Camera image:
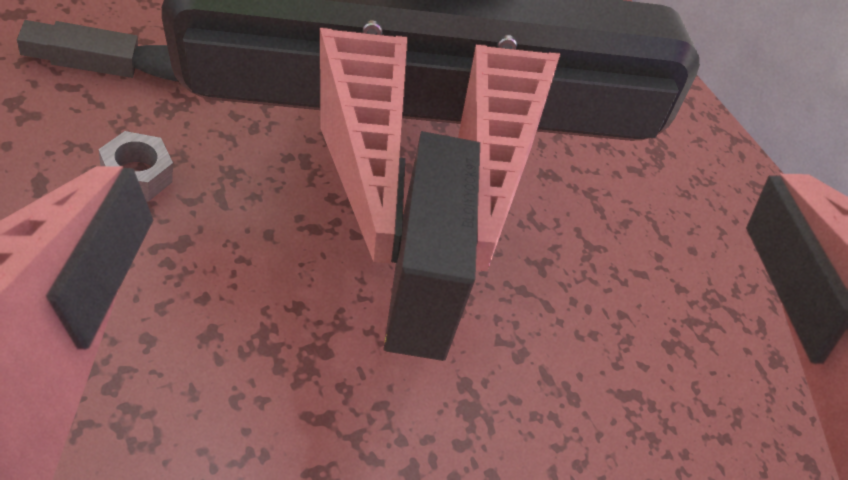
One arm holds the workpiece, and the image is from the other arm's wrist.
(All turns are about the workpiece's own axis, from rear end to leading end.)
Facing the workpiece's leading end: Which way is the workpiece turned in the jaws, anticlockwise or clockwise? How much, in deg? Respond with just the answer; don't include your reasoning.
Clockwise, 3°

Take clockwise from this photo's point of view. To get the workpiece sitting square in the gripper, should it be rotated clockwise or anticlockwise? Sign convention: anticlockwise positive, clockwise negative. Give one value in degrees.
3

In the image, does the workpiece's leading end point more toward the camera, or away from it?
Toward
